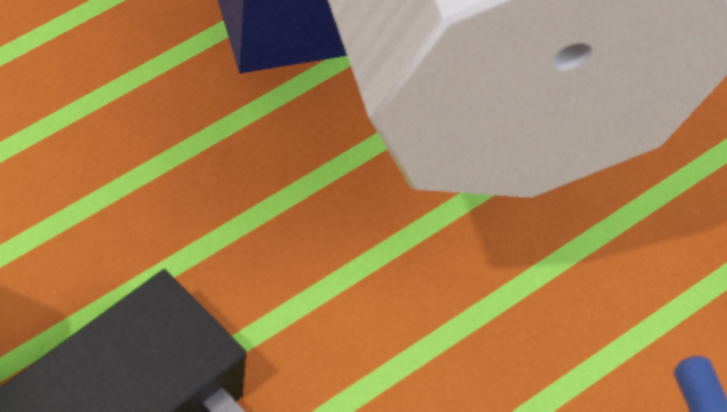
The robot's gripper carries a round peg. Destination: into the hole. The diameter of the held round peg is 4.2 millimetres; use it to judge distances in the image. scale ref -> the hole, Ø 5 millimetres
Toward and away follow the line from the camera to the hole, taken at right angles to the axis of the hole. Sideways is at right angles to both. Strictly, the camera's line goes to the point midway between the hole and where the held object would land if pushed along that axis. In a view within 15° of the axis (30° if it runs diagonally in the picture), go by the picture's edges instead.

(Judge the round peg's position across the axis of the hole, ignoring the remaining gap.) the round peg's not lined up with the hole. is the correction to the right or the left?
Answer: to the right
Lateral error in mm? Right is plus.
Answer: -1.8 mm
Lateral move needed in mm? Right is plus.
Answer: 1.8 mm
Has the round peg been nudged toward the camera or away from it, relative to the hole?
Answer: Toward it
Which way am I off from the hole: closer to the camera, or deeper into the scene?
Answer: Closer to the camera.
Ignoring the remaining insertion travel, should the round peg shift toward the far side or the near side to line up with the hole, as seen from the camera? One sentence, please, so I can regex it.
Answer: It should shift toward the far side.
